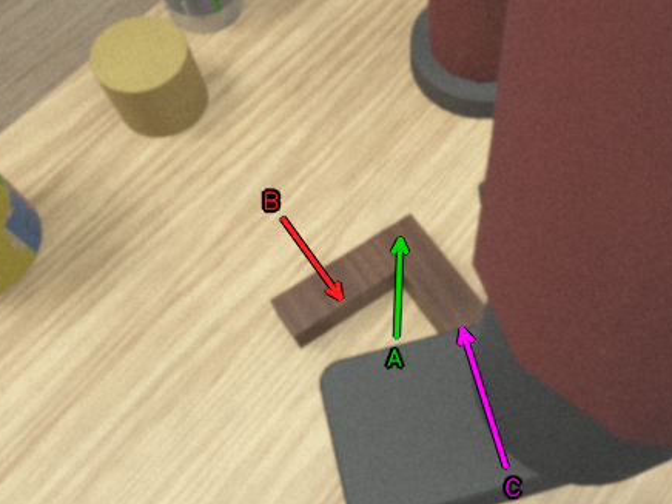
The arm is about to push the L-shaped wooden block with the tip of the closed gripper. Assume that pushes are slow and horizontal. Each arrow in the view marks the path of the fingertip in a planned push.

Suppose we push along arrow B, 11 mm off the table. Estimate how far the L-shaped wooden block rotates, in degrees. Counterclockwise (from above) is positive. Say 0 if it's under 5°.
11

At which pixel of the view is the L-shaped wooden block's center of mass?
[403, 297]
